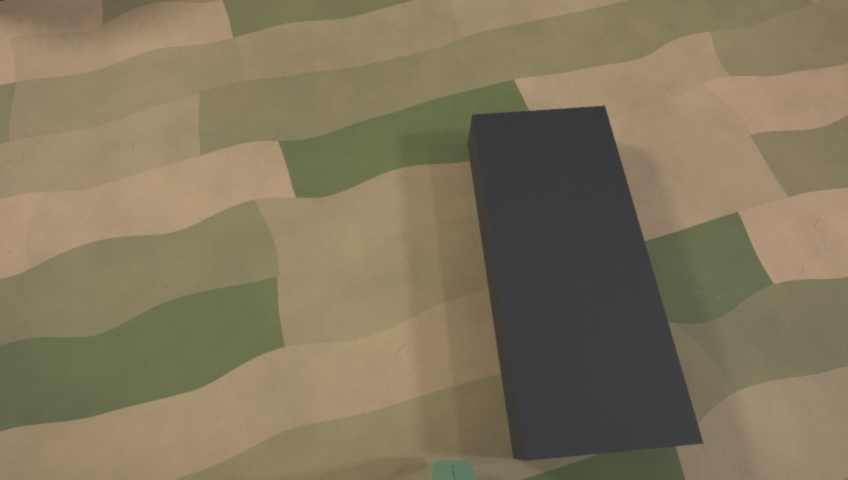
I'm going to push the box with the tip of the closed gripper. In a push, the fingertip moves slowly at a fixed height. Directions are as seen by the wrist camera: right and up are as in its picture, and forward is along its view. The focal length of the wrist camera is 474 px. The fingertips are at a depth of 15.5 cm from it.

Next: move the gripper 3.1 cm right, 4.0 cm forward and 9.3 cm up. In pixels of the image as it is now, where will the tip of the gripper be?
(520, 194)

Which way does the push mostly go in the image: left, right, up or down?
up

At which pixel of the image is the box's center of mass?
(563, 265)

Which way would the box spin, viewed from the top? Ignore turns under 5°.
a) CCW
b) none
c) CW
c

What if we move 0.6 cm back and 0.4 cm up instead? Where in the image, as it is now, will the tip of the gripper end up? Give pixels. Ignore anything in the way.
(452, 462)

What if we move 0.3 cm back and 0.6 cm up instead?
(451, 450)

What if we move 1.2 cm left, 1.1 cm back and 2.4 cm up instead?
(413, 404)

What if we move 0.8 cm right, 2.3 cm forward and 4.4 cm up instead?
(468, 319)
